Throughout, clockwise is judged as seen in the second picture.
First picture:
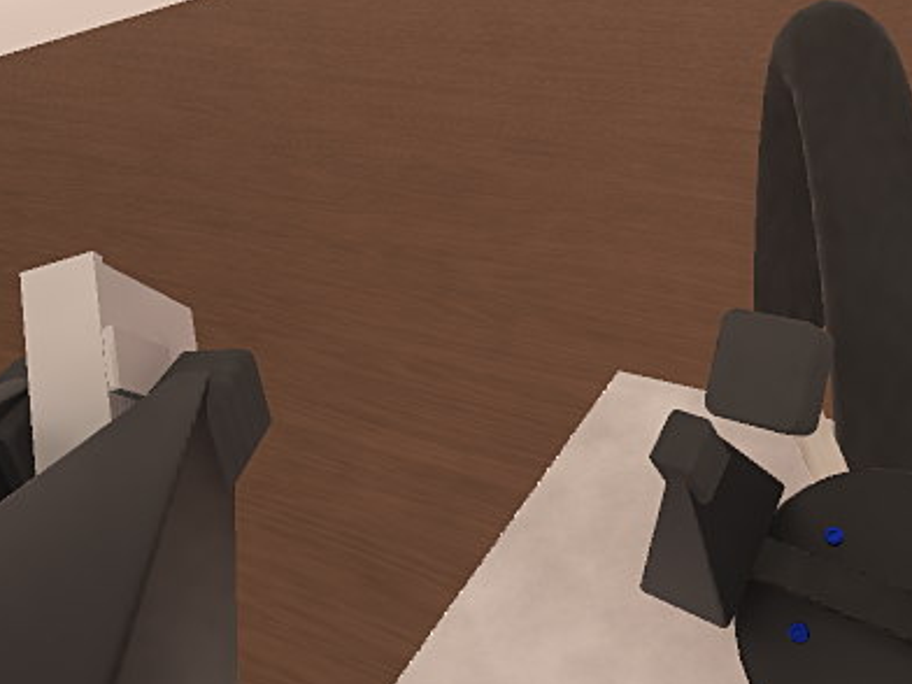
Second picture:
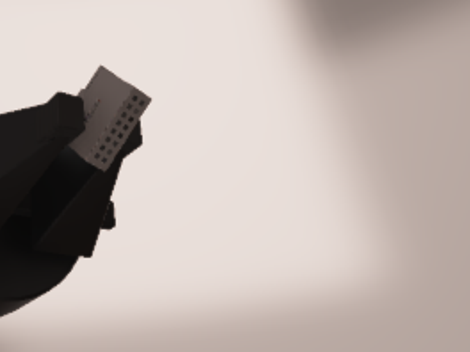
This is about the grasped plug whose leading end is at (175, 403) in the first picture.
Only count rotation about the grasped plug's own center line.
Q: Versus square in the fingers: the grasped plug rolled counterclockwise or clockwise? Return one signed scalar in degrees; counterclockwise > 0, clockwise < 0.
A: -16

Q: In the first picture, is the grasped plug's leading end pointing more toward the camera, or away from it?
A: away
